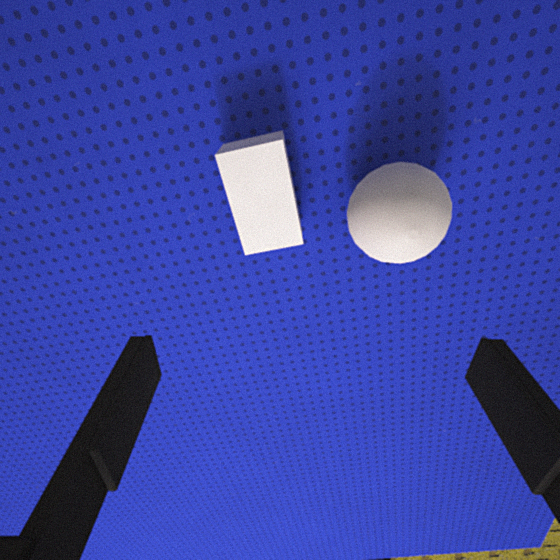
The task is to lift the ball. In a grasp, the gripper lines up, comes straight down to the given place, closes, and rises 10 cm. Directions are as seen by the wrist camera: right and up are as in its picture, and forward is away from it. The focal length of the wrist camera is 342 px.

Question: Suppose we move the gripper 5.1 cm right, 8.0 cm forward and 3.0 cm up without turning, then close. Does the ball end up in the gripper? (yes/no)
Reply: no

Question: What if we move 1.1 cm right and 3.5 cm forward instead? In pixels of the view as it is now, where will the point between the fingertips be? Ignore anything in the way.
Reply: (333, 336)

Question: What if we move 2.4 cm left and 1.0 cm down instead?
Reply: (231, 389)
